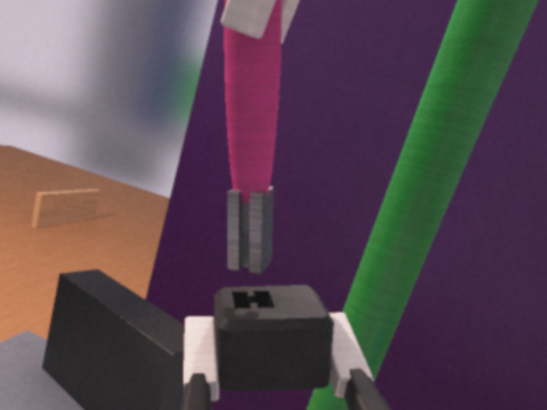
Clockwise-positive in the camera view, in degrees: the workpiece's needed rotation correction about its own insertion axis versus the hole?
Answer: -27°
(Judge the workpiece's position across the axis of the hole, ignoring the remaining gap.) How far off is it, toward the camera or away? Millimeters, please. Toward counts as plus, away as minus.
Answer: -3.1 mm
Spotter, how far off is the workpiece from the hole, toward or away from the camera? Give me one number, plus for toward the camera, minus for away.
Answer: -3.1 mm
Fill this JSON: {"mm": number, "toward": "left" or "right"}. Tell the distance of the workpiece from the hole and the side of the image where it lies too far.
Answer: {"mm": 0.7, "toward": "left"}
